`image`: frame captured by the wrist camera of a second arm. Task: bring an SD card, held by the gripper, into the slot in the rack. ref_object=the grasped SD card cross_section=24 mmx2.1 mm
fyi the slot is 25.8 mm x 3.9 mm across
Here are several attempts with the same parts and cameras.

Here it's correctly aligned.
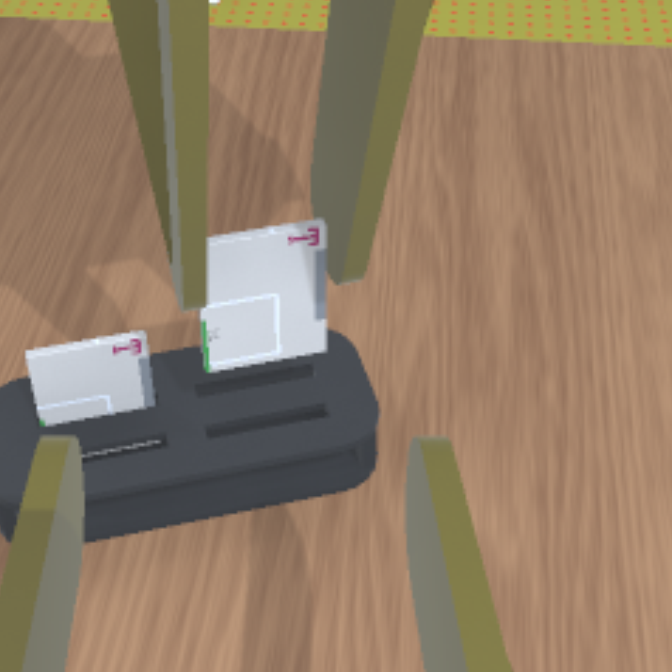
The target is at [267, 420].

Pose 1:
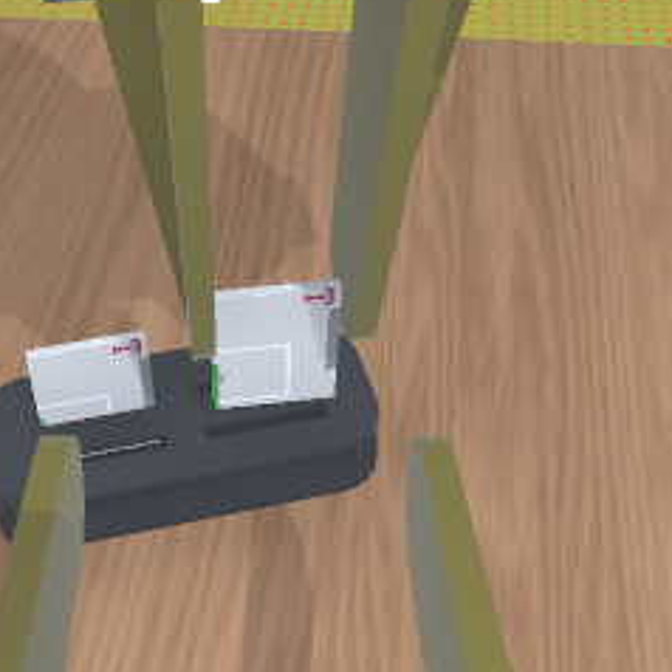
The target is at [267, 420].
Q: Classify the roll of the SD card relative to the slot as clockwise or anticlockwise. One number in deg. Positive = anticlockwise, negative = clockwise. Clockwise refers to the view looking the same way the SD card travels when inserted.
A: -5
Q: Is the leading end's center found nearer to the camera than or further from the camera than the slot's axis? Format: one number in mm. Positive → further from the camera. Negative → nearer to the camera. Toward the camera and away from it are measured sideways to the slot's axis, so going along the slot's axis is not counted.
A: -1
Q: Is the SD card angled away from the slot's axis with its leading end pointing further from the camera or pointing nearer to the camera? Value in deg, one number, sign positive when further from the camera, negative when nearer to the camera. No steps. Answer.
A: 5
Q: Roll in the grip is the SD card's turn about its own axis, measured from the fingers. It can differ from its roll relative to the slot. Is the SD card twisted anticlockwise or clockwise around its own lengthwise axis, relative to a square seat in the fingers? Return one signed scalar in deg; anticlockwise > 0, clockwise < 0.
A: 0

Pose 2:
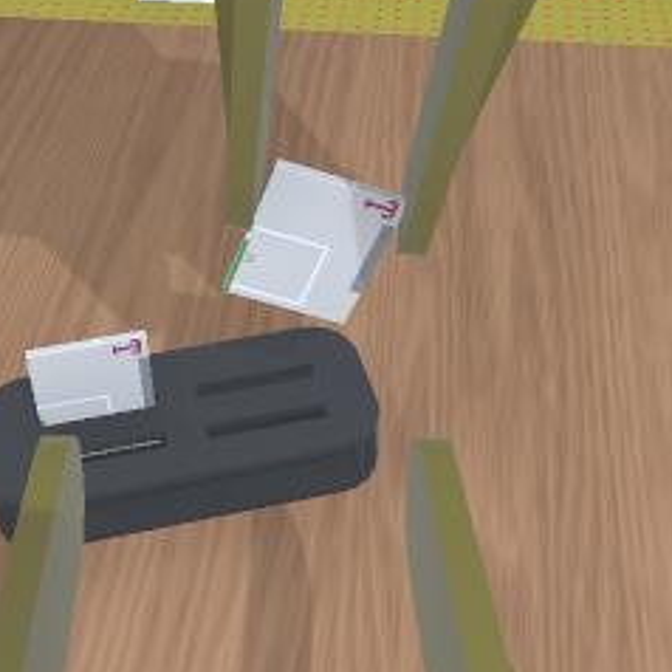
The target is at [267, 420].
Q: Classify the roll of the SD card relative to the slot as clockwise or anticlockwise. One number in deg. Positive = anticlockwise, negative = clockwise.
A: -17
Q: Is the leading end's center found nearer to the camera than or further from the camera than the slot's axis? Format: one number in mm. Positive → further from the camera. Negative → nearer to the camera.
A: 1
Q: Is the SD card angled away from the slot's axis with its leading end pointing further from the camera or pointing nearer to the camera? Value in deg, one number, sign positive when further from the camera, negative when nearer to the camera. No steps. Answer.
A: 4
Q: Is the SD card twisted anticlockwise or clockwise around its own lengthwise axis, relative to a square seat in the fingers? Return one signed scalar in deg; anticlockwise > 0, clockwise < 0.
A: 3

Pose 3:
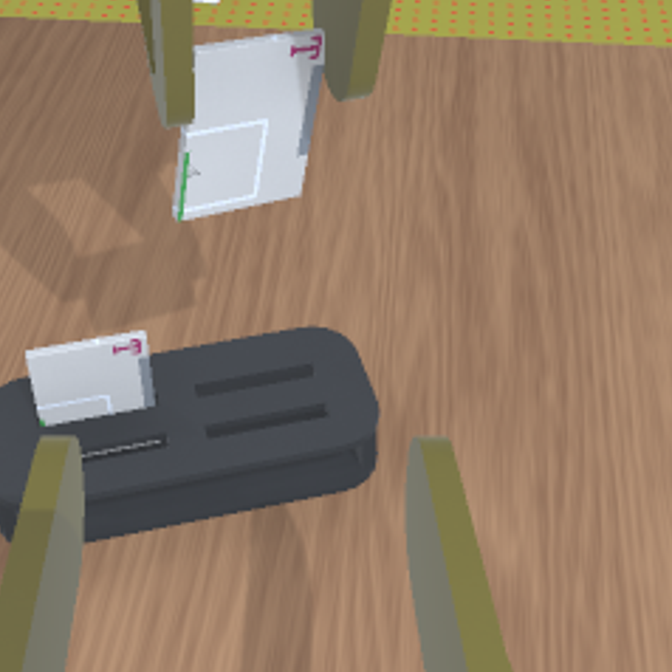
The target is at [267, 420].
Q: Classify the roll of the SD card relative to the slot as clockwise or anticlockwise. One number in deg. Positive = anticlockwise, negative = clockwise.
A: 16
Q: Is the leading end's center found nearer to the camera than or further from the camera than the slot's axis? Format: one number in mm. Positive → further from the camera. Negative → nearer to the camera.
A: -3
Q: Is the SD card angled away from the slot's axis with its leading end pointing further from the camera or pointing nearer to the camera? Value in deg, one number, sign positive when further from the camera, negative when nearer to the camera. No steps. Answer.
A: -2
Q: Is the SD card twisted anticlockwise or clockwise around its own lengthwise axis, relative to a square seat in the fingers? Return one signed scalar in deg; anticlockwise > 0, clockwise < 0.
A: 16

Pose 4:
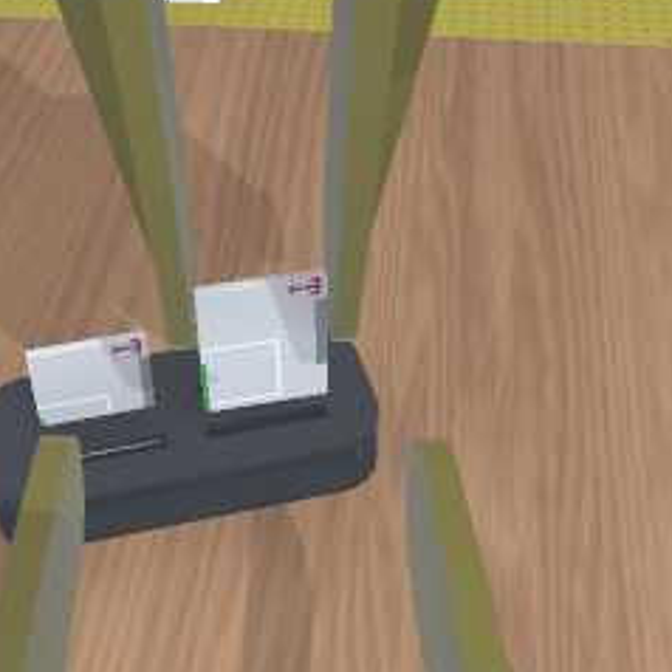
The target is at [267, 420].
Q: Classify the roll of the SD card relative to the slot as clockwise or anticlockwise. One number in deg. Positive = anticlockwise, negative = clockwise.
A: -3
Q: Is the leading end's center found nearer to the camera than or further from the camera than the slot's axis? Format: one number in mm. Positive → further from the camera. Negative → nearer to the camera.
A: -5
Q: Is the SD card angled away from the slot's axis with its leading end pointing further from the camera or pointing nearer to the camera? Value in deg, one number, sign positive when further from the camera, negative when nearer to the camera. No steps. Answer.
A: 3
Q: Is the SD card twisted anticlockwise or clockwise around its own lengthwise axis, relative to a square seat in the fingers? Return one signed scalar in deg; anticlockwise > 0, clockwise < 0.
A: 8
